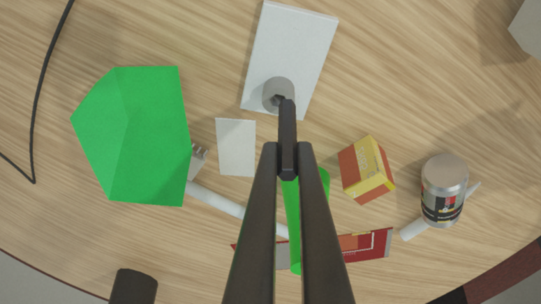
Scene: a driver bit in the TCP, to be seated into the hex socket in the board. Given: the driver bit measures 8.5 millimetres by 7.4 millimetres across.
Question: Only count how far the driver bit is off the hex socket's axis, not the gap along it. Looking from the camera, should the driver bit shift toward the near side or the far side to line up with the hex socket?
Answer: Far side
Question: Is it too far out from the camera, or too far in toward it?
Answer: Too far in toward the camera, 5 mm.
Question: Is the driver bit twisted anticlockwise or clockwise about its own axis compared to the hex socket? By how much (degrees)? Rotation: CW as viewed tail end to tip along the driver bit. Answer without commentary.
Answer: anticlockwise, 15°
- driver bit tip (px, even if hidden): [287, 104]
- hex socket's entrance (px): [278, 101]
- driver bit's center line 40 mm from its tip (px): [287, 162]
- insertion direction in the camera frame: [-0.01, -0.60, 0.80]
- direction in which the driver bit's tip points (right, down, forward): [-0.01, -0.59, 0.81]
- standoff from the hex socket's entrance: 8 mm
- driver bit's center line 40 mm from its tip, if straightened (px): [287, 163]
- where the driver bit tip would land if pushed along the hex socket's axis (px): [287, 94]
